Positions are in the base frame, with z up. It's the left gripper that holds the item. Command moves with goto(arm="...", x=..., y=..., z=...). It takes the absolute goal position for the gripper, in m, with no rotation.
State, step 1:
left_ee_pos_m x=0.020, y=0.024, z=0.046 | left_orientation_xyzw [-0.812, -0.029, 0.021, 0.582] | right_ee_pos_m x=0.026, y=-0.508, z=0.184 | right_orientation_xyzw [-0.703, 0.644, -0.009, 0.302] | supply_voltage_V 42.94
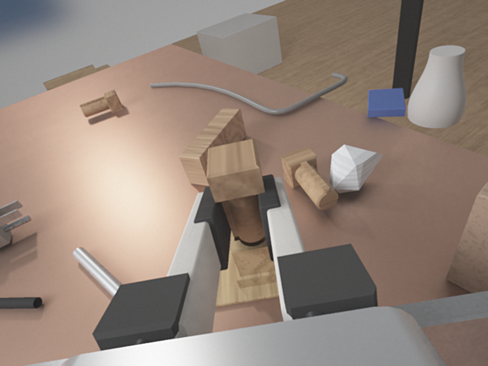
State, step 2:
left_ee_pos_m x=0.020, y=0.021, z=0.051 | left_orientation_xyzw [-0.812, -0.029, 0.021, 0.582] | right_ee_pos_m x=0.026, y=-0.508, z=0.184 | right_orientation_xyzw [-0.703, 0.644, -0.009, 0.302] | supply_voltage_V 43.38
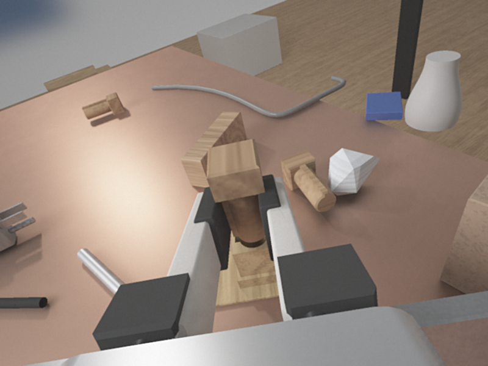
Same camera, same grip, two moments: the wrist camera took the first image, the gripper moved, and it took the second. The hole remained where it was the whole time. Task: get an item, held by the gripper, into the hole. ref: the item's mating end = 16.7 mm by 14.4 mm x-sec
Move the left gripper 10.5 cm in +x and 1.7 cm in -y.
goto(arm="left", x=0.125, y=0.004, z=0.051)
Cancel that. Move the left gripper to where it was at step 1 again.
goto(arm="left", x=0.020, y=0.024, z=0.046)
